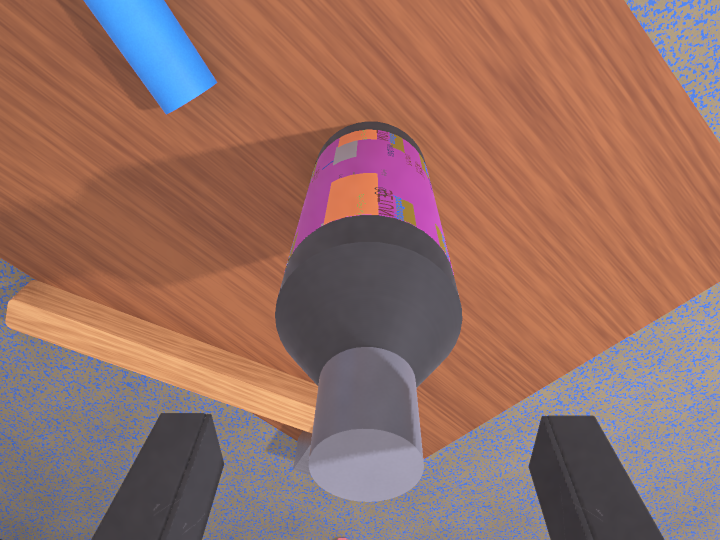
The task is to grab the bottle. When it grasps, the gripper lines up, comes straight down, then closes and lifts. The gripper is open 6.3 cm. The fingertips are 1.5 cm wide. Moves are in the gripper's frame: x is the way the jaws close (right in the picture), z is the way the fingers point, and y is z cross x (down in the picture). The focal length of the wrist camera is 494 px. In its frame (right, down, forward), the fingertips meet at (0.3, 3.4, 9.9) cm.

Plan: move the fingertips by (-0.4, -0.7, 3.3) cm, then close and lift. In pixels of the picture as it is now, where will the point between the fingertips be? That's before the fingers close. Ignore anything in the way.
(360, 310)

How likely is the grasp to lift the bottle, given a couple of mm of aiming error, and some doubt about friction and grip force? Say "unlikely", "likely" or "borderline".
unlikely

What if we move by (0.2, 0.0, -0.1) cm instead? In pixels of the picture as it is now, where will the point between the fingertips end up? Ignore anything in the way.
(382, 443)

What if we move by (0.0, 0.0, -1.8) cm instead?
(375, 528)

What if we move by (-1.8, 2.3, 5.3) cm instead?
(317, 348)

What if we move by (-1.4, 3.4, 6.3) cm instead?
(333, 354)

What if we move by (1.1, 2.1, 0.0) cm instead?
(423, 504)

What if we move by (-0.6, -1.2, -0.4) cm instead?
(343, 413)

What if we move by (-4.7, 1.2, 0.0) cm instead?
(158, 475)

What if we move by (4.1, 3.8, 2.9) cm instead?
(516, 445)
